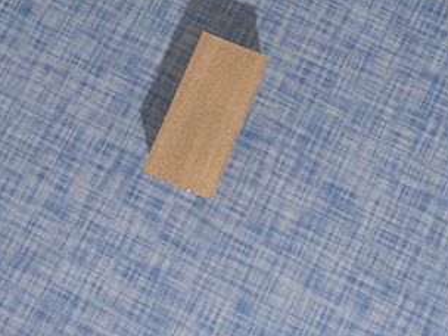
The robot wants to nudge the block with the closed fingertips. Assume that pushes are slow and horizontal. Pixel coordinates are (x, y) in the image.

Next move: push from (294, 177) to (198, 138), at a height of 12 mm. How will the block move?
It slides, and turns clockwise by about 30° (seen from above).

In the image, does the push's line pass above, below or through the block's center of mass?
Below it

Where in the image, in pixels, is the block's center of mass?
(207, 118)
